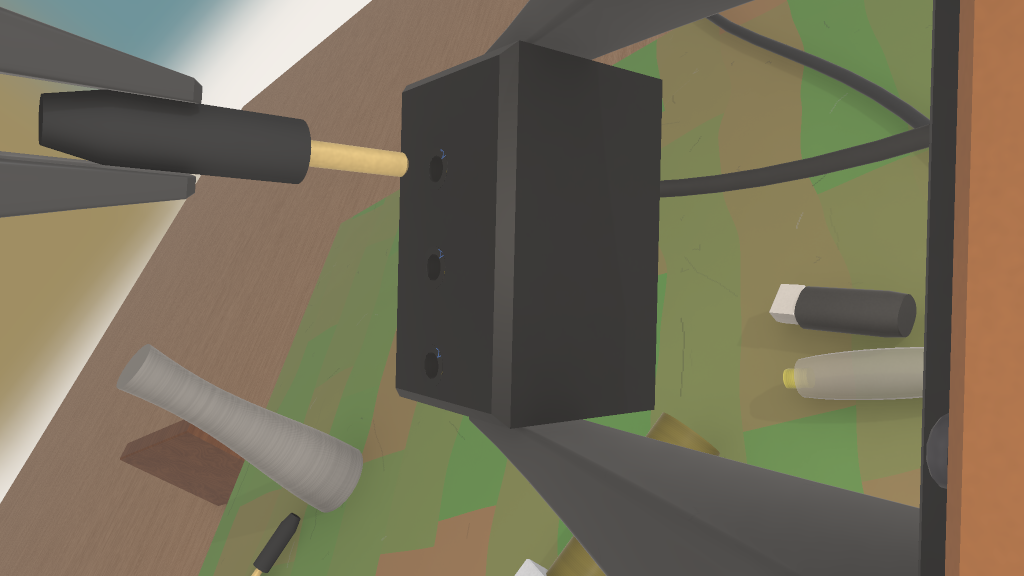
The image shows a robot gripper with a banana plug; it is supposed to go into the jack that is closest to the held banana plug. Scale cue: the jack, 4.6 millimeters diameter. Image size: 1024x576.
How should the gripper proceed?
It's lined up and straight, so slide it straight in.
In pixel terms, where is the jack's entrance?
[435, 169]
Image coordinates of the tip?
[404, 165]
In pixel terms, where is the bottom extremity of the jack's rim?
[434, 182]
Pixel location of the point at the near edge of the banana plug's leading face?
[408, 165]
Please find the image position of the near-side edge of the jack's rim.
[442, 170]
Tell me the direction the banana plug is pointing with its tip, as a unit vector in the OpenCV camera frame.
[0.80, 0.01, 0.60]
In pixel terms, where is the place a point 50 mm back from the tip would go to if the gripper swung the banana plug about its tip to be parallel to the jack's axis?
[47, 119]
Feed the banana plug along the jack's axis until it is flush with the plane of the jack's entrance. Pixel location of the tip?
[436, 169]
